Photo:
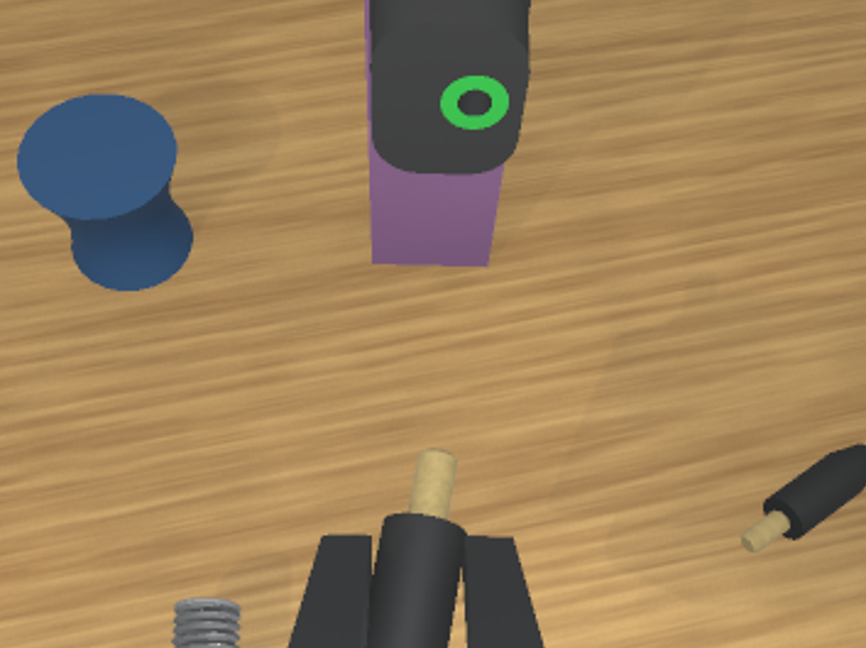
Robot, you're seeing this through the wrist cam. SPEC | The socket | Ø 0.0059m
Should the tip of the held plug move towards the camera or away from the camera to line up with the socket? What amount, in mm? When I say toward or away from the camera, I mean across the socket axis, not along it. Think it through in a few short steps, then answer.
Leading end at (438, 453), socket at (474, 103)
Gap along the axis ≈ 67.1 mm
Pushed straight in, it lands at (439, 78)
Its miss has a component of 25.8 px towards the camera
Scale that way ≈ 4.82 px/mm
Offset = 25.8 / 4.82 = 5.4 mm
Final answer: 5.4 mm away

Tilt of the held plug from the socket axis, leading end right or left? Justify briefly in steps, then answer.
Leading end at (438, 453)
20 mm back along its center line: (413, 592)
If it were straight, that would be at (438, 592)
The difference has a component of 25.5 px left
At about 7.61 px/mm, that's 25.5 / 7.61 = 3.4 mm
Its back end leans asin(3.4 / 20) = 10° that way, so its leading end points right
Final answer: right

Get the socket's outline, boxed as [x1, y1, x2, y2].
[457, 89, 492, 116]

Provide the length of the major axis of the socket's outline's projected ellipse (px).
35

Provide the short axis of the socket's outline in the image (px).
27

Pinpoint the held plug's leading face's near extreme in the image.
(438, 448)

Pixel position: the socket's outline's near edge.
(475, 89)

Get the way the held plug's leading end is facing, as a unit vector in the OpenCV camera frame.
[0.17, -0.94, 0.29]

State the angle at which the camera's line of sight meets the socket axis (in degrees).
45

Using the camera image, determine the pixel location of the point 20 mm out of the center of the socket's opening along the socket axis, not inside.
(476, 200)

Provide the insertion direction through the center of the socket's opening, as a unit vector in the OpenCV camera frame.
[0.01, -0.94, 0.34]

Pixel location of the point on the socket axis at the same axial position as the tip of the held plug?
(480, 469)
